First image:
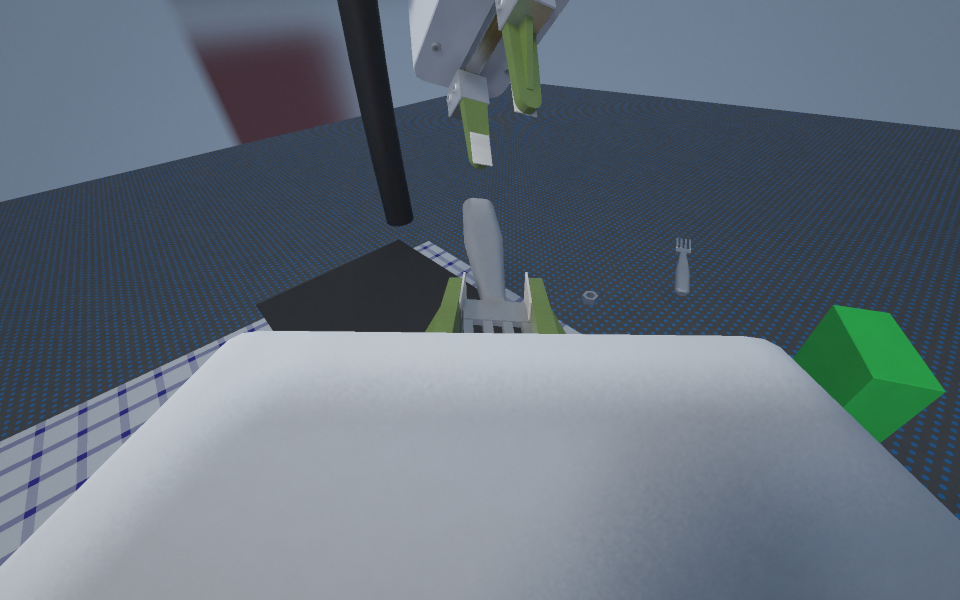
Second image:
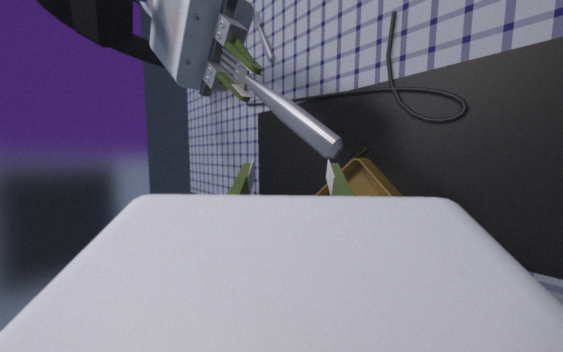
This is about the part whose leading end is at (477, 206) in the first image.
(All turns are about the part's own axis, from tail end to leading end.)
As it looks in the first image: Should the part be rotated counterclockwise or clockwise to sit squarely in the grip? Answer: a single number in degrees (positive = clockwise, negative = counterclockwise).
-7
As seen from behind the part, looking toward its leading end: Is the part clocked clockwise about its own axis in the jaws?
Yes
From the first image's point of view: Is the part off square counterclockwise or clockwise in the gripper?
Clockwise
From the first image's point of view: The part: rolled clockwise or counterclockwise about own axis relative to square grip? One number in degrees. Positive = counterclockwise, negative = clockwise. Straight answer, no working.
-7
